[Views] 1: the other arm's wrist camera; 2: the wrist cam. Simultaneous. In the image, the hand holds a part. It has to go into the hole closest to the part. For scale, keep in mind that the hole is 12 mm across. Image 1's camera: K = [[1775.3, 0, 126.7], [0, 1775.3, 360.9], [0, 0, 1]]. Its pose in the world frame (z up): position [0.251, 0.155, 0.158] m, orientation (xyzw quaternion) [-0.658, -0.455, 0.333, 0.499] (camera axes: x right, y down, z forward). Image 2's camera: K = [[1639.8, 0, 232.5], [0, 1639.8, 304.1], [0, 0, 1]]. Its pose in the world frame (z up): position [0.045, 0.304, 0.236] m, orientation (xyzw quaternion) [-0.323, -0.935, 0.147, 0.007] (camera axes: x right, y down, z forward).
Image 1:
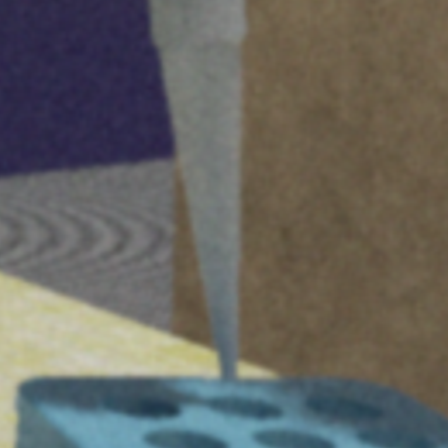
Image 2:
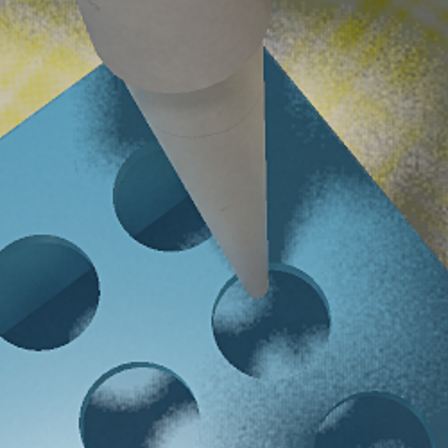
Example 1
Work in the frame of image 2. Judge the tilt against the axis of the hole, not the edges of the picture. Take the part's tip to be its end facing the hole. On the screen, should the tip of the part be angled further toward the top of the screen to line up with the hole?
Yes
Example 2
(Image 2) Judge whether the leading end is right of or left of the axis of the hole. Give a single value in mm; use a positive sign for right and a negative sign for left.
-1.4
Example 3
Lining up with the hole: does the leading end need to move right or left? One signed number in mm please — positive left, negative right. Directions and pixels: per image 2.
-1.4
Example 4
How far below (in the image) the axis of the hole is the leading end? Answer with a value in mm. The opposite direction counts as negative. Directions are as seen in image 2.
-2.5
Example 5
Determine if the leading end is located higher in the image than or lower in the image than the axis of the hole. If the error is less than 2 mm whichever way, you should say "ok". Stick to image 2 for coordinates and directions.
Higher
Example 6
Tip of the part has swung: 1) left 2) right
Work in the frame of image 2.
2
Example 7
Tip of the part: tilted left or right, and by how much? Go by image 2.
Right by 6°
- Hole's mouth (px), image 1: (244, 407)
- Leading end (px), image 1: (229, 379)
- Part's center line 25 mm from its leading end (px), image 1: (214, 212)
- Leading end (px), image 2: (256, 287)
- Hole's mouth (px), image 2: (271, 320)
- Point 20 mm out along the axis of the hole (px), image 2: (272, 277)
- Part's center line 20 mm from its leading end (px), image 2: (231, 198)
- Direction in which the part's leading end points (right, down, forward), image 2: [0.12, 0.38, 0.92]
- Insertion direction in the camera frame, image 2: [0.02, 0.20, 0.98]
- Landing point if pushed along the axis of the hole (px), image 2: (257, 296)
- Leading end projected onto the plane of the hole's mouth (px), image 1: (225, 406)
